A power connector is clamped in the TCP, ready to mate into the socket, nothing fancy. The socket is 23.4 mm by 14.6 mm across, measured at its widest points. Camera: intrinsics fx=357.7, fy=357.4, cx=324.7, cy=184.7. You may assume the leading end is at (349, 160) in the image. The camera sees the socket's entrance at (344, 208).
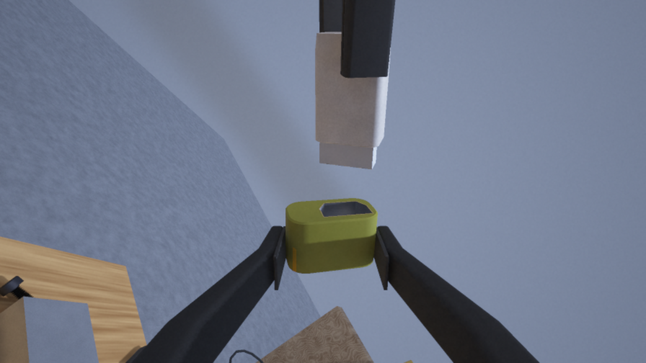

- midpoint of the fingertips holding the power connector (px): (349, 69)
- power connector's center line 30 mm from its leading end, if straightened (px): (353, 90)
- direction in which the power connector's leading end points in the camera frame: [-0.01, 0.91, 0.42]
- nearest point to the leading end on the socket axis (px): (347, 157)
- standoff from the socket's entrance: 25.5 mm
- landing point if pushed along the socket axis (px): (346, 213)
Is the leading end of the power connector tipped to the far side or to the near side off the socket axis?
far side
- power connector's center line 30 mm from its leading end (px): (351, 91)
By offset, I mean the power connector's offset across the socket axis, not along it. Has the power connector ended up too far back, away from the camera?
No
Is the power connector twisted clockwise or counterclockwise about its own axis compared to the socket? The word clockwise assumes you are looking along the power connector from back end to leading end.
clockwise
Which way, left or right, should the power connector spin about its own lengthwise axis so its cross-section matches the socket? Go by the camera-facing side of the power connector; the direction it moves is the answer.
right
